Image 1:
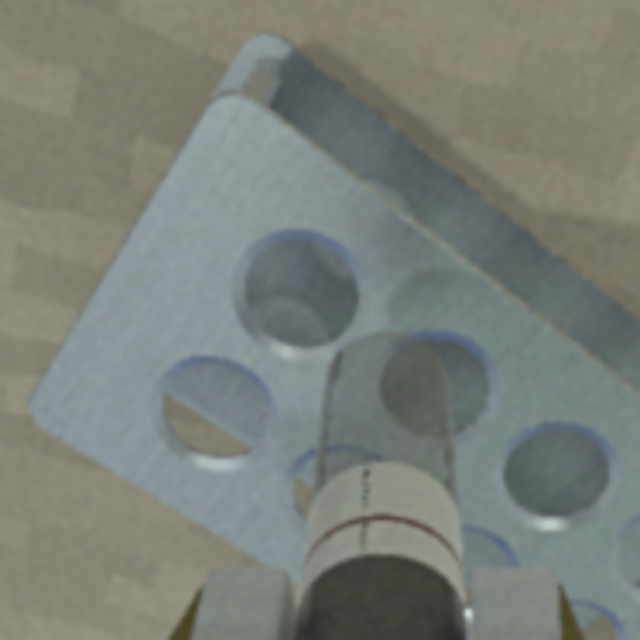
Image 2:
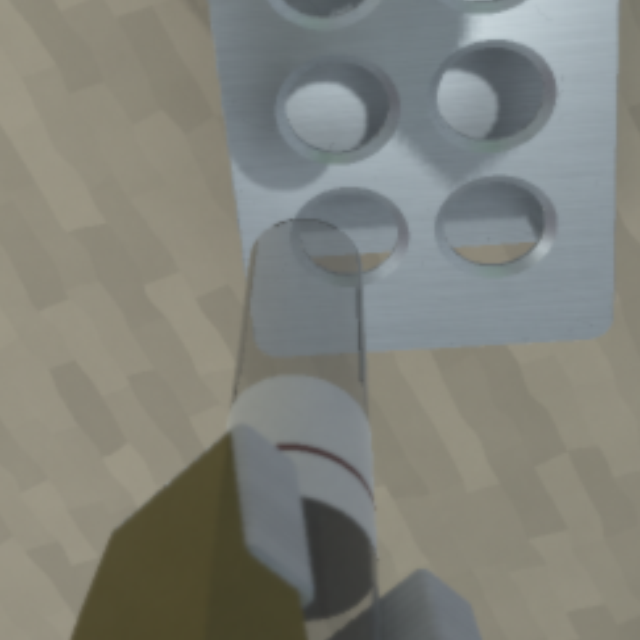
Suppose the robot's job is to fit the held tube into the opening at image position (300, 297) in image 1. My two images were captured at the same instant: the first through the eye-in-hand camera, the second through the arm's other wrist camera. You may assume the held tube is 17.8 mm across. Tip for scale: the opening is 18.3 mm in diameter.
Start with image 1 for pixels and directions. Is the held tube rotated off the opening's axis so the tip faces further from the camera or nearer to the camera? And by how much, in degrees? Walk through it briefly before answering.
If it were straight, the held tube would be seen about 28° from end-on
It's seen about 26° from end-on
Its tail end leans 28 - 26 = 2° nearer to the camera, so its tip points further from the camera
Answer: further, 2°
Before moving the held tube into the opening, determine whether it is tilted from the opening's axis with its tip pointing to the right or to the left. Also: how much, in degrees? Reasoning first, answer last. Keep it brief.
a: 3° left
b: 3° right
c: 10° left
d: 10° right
Tip at [387, 387]
50 mm back along its center line: [382, 594]
If it were straight, that would be at [356, 604]
The difference has a component of 22.2 px to the right
At about 9.14 px/mm, that's 22.2 / 9.14 = 2.4 mm
Its tail end leans asin(2.4 / 50) = 3° that way, so its tip points to the left
Answer: a
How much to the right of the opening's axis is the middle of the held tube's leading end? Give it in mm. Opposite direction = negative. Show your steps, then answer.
Tip at [387, 387], opening at [300, 297]
Gap along the axis ≈ 25.8 mm
Pushed straight in, it lands at [398, 309]
Its miss has a component of 98.0 px to the right
Scale that way ≈ 6.36 px/mm
Offset = 98.0 / 6.36 = 15.4 mm
Answer: 15.4
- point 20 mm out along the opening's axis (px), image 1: [283, 355]
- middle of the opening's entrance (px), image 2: [349, 238]
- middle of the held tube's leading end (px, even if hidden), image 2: [305, 263]
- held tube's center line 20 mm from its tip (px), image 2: [301, 345]
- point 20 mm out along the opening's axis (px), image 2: [358, 306]
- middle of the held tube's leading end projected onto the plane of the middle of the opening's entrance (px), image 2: [300, 179]
